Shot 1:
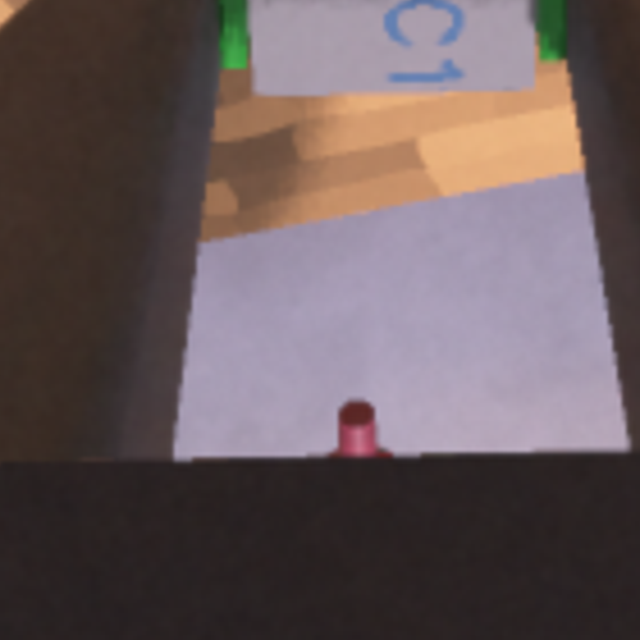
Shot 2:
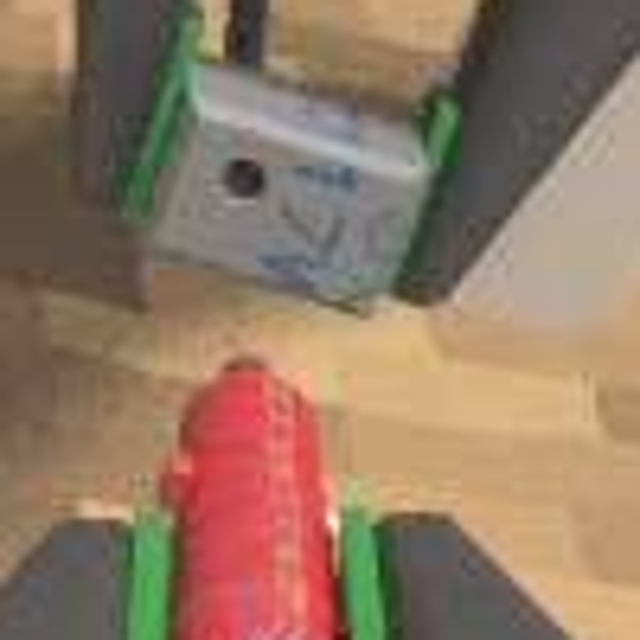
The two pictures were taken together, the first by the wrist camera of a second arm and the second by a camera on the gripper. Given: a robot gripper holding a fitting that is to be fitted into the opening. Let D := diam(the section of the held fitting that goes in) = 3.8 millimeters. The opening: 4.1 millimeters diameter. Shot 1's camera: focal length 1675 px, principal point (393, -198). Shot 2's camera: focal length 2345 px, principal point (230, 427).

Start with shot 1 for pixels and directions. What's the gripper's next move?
It's lined up and straight, so push it straight in.
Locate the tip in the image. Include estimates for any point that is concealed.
(356, 413)
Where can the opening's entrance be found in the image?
(343, 60)
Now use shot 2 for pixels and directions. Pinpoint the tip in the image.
(247, 376)
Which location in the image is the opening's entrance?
(243, 181)
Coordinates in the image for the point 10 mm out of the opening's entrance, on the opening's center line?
(244, 219)
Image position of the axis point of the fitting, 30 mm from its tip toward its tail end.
(252, 571)
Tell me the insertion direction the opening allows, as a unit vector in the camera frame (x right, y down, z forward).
[0.00, -0.43, 0.90]
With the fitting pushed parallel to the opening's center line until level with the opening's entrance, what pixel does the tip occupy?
(243, 181)
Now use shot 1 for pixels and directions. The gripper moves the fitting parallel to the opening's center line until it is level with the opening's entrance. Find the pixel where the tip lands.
(343, 60)
